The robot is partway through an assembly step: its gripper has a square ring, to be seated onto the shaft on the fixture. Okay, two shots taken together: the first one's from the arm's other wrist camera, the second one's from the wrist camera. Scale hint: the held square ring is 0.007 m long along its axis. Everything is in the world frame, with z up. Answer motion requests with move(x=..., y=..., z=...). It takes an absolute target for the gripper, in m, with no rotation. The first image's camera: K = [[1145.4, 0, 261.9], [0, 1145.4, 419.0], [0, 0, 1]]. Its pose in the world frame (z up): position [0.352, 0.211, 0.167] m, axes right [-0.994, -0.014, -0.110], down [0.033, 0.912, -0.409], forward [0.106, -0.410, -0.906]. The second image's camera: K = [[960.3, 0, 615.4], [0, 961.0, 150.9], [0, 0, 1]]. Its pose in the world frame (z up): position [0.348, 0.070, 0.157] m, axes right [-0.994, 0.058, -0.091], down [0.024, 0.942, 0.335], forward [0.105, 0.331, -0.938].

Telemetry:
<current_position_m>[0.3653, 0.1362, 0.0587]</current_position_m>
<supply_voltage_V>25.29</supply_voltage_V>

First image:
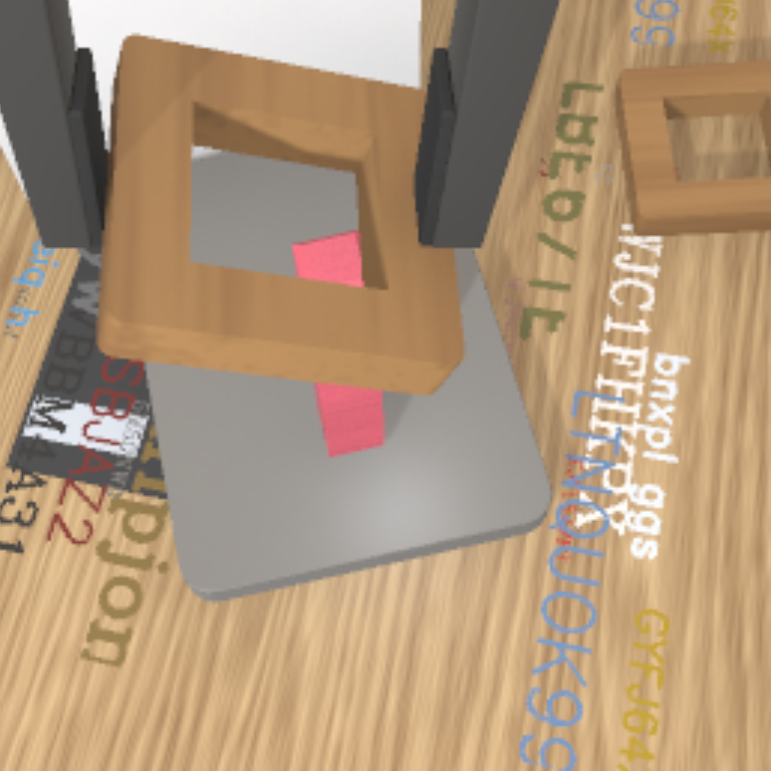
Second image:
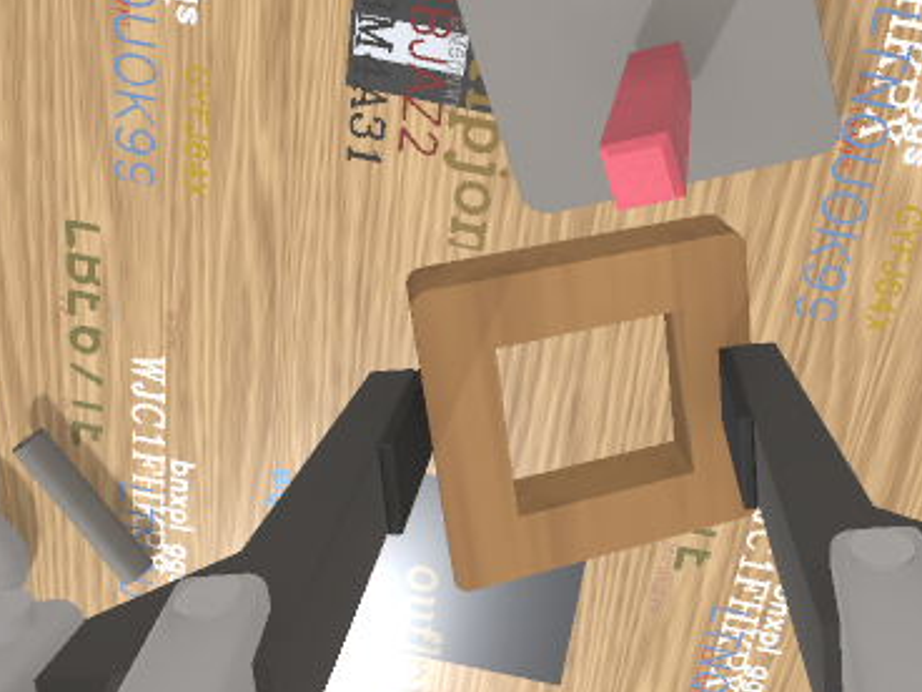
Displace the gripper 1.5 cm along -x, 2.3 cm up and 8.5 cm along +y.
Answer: move(x=0.3503, y=0.2212, z=0.0817)
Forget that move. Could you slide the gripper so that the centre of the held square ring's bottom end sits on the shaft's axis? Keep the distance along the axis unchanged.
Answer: move(x=0.3594, y=0.1208, z=0.0587)
